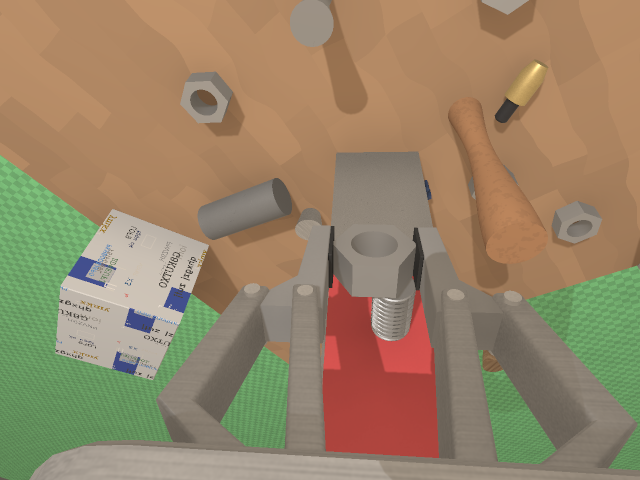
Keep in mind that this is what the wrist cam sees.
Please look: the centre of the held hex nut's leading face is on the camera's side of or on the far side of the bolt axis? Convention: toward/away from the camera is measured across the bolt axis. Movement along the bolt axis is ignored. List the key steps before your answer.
Leading end at (372, 274), bolt at (394, 284)
Gap along the axis ≈ 2.5 mm
Pushed straight on, it lands at (372, 278)
Its miss has a component of 3.3 px away from the camera
Scale that way ≈ 2.07 px/mm
Offset = 3.3 / 2.07 = 1.6 mm
=> far side
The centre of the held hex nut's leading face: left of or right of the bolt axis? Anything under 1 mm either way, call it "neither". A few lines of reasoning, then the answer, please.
Leading end at (372, 274), bolt at (394, 284)
Gap along the axis ≈ 2.5 mm
Pushed straight on, it lands at (372, 278)
Its miss has a component of 22.3 px left
Scale that way ≈ 2.76 px/mm
Offset = 22.3 / 2.76 = 8.1 mm
=> left
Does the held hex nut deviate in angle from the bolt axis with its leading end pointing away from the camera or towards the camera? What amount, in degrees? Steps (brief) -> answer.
Leading end at (372, 274)
10 mm back along its center line: (373, 252)
If it were straight, that would be at (373, 255)
The difference has a component of 3.6 px away from the camera
At about 2.04 px/mm, that's 3.6 / 2.04 = 1.8 mm
Its tail end leans asin(1.8 / 10) = 10° that way, so its leading end points towards the camera
=> towards, 10 deg
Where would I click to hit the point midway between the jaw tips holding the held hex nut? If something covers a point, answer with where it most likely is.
(373, 243)
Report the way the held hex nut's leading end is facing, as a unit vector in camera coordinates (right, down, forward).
[0.03, 0.83, 0.55]
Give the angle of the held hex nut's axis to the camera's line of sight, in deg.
52 deg
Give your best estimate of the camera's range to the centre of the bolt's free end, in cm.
15.3 cm
